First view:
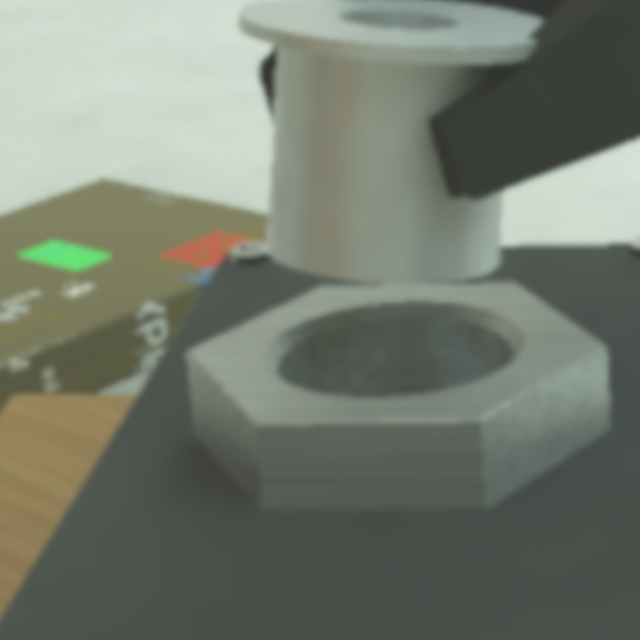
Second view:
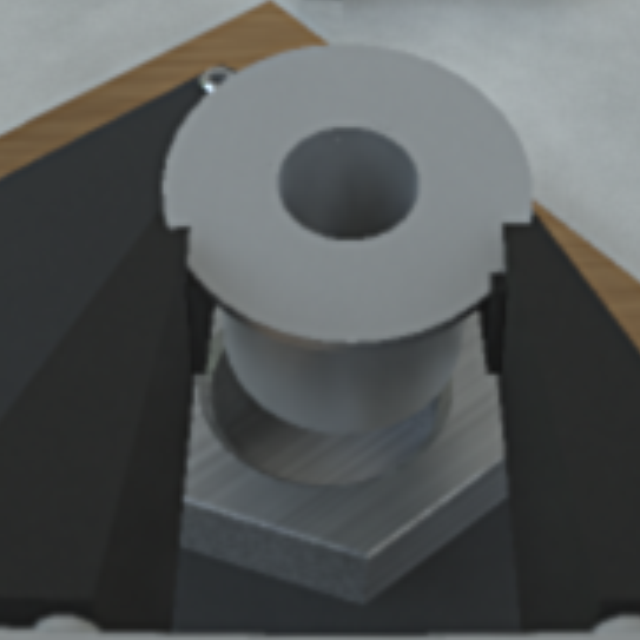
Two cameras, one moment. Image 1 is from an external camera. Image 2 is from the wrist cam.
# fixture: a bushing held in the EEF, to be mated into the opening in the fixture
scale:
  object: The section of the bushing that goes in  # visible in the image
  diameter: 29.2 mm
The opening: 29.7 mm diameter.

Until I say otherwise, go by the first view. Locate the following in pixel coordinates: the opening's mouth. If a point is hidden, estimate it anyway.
(394, 347)
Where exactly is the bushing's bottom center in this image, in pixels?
(383, 253)
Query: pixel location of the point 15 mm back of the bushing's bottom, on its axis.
(390, 136)
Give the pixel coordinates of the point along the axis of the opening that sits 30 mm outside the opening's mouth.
(379, 118)
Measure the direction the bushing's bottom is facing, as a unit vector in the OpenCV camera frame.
[-0.07, 0.99, 0.15]
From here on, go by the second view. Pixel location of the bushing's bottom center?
(343, 327)
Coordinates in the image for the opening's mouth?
(325, 382)
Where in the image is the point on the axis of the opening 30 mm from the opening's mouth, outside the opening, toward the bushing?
(332, 219)
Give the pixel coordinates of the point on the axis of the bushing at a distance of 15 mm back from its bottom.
(345, 259)
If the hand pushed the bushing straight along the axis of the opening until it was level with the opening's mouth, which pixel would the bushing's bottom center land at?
(340, 386)
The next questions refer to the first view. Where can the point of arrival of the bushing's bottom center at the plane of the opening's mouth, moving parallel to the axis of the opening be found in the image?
(389, 342)
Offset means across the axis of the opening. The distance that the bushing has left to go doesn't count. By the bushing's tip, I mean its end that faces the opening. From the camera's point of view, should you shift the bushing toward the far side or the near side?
The near side
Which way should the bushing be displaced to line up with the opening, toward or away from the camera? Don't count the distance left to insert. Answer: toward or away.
toward
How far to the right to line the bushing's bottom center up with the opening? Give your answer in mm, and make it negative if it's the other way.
0.7
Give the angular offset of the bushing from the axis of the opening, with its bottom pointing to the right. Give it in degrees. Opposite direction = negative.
-7
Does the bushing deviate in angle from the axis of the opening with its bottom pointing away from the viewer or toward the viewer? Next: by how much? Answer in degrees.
toward, 5°
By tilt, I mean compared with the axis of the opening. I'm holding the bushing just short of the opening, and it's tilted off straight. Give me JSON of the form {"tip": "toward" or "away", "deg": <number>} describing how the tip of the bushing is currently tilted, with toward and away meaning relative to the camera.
{"tip": "toward", "deg": 5}
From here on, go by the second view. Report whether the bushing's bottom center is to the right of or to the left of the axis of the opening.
right
